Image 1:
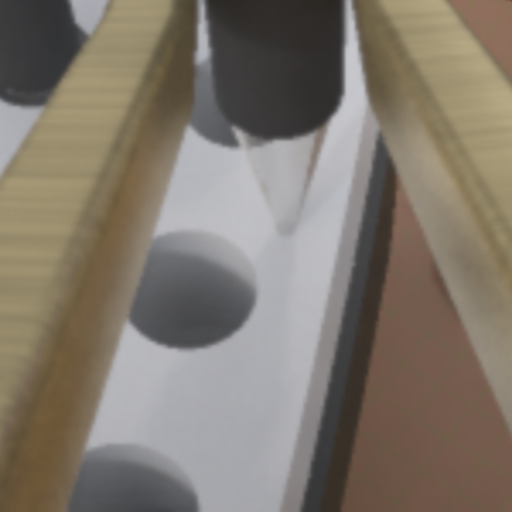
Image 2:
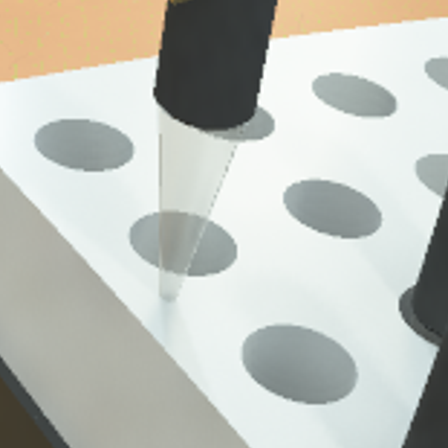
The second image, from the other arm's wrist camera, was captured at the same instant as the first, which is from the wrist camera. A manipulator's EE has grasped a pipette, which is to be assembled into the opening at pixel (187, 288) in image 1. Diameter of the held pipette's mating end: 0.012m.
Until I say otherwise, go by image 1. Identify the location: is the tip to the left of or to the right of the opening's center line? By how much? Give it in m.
0.0128 m right
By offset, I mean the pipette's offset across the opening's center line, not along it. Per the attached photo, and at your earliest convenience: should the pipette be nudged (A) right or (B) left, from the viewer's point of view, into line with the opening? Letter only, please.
B
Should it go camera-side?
Yes.
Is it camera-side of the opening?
No.
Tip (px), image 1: (286, 228)
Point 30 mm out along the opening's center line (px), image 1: (162, 165)
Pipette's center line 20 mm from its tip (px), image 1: (282, 146)
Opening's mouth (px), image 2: (183, 242)
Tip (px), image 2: (167, 296)
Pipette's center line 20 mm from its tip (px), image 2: (190, 178)
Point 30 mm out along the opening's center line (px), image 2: (216, 67)
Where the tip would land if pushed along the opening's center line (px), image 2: (167, 297)
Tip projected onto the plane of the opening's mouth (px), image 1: (286, 229)
